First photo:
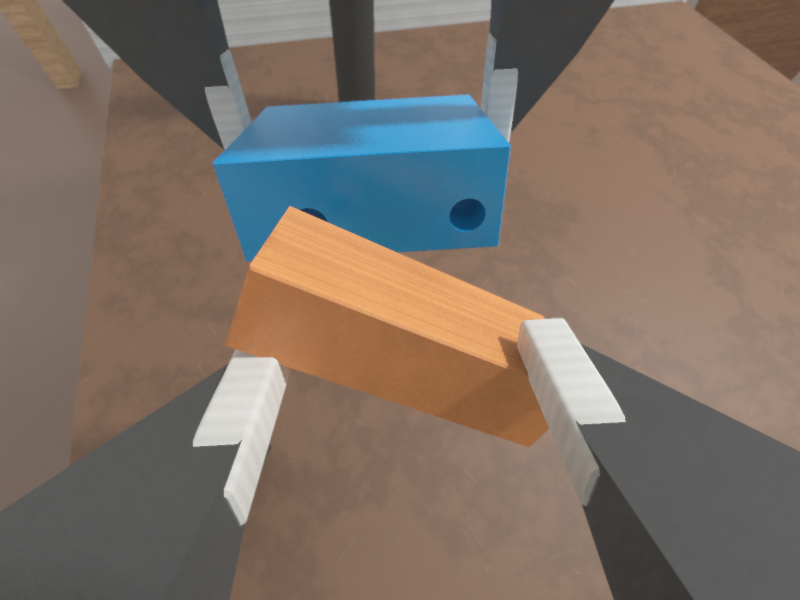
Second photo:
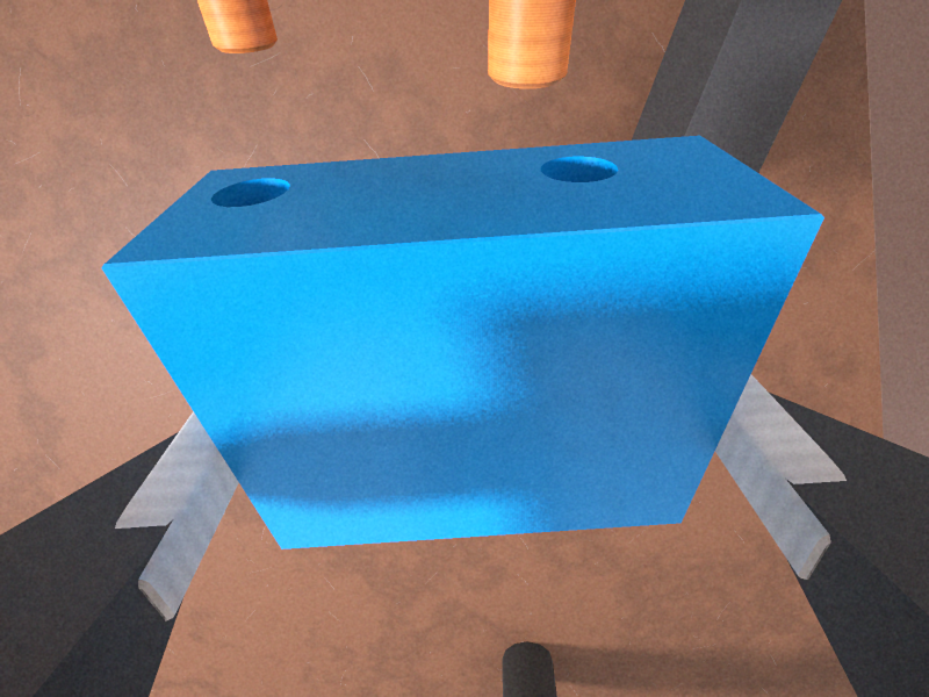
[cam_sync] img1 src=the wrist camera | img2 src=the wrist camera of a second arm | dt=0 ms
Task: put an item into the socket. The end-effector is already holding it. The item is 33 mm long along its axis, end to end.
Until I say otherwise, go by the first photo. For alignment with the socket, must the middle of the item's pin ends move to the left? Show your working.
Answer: Leading end at (409, 273), socket at (388, 220)
Gap along the axis ≈ 11.0 mm
Pushed straight in, it lands at (406, 249)
Its miss has a component of 16.0 px to the right
Scale that way ≈ 4.02 px/mm
Offset = 16.0 / 4.02 = 4.0 mm
So: Yes

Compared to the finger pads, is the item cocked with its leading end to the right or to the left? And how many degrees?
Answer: Right, 2°

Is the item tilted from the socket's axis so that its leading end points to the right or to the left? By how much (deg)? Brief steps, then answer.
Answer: Leading end at (409, 273)
30 mm back along its center line: (412, 360)
If it were straight, that would be at (418, 371)
The difference has a component of 5.7 px to the left
At about 5.81 px/mm, that's 5.7 / 5.81 = 1.0 mm
Its rear end leans asin(1.0 / 30) = 2° that way, so its leading end points to the right
So: Right, 2°

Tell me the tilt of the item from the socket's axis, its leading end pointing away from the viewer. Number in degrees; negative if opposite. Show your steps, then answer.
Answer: If it were straight, the item would be seen about 35° from end-on
It's seen about 29° from end-on
Its rear end leans 35 - 29 = 6° toward the viewer, so its leading end points away from the viewer
So: 6

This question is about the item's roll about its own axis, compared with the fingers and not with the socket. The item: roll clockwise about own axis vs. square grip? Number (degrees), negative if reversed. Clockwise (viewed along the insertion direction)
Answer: 29

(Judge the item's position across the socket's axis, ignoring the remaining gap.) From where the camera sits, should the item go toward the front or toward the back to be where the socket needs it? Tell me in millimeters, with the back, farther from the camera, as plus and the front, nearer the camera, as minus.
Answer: -8.5 mm

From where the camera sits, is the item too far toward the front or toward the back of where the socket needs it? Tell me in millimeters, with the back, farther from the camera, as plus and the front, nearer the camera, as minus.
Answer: +8.5 mm

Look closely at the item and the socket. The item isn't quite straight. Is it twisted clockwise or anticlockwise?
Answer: clockwise

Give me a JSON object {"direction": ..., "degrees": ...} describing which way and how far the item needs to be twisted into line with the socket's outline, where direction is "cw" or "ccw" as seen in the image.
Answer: {"direction": "ccw", "degrees": 29}
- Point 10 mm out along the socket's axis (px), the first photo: (389, 240)
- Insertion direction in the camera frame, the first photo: [-0.04, -0.62, 0.78]
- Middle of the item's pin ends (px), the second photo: (370, 61)
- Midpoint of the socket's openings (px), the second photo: (414, 180)
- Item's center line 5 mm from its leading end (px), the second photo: (362, 7)
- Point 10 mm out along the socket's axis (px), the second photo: (402, 82)
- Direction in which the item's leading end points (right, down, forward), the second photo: [0.02, 0.71, 0.71]
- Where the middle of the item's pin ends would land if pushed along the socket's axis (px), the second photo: (386, 159)
